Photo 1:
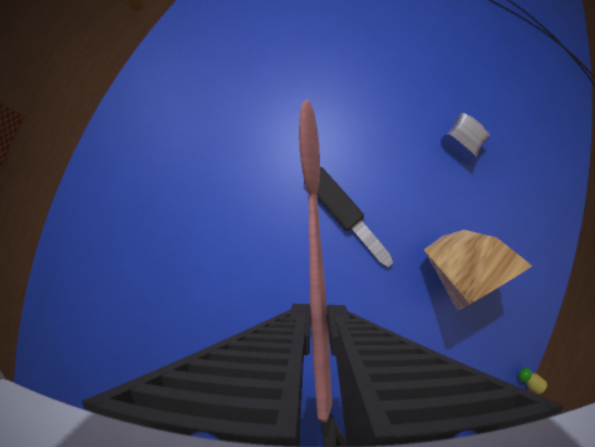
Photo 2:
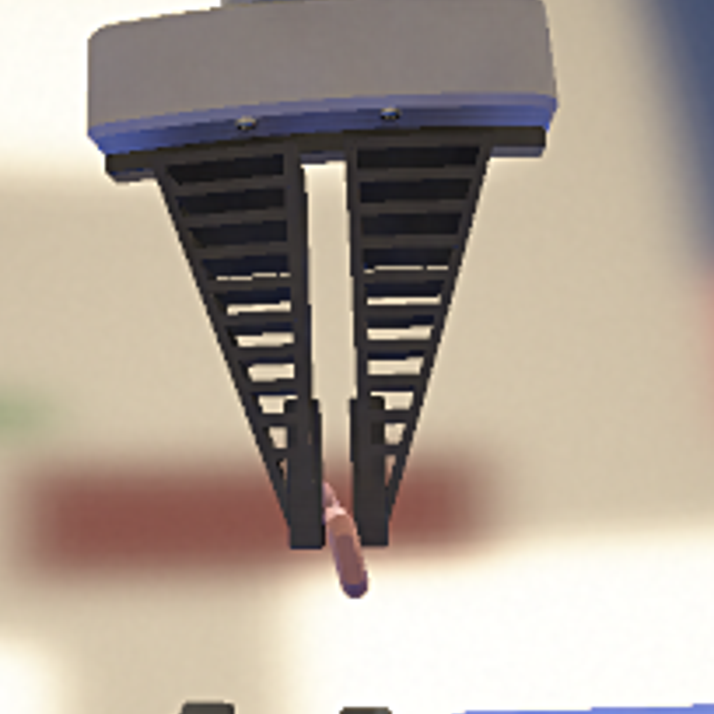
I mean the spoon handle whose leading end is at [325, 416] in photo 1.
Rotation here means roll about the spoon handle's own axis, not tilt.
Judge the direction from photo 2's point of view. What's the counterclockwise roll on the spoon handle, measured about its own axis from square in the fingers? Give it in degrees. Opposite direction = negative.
12
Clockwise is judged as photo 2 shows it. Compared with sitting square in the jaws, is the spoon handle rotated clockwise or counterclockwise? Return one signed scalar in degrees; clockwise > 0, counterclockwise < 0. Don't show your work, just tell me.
-12
